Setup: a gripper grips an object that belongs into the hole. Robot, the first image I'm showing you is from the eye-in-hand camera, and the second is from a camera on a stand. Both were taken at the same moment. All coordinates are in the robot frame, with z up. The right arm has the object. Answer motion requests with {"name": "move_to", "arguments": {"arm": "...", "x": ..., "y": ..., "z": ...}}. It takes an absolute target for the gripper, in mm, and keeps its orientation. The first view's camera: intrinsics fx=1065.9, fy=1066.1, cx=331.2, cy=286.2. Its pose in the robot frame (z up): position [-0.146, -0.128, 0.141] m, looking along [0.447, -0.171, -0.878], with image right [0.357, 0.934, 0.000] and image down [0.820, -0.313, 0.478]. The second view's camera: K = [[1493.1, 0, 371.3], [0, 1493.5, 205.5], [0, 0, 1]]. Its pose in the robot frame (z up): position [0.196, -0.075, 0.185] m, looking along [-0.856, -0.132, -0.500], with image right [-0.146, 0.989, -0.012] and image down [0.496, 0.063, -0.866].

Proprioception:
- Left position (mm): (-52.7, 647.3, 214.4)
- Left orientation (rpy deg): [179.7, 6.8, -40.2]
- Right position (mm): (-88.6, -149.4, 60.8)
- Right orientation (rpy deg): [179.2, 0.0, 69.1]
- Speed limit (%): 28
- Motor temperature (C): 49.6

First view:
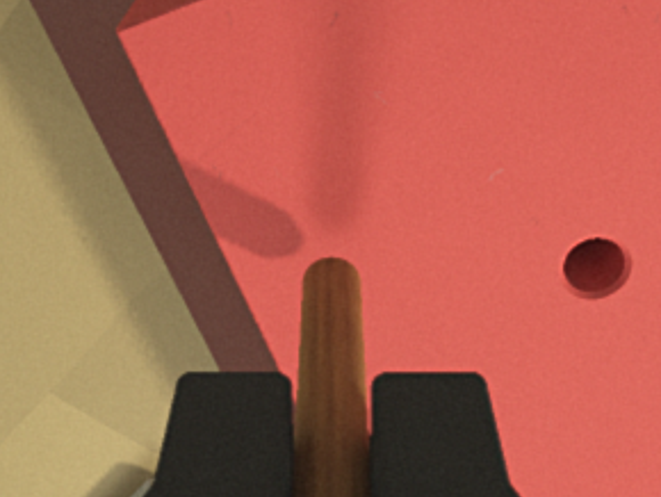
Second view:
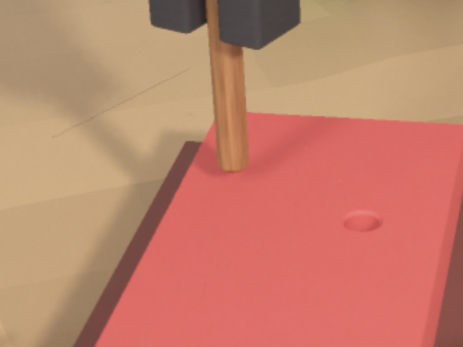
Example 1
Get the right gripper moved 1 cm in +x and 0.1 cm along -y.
{"name": "move_to", "arguments": {"arm": "right", "x": -78.6, "y": -150.4, "z": 60.8}}
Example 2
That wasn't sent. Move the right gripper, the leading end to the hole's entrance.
{"name": "move_to", "arguments": {"arm": "right", "x": -76.2, "y": -118.7, "z": 56.7}}
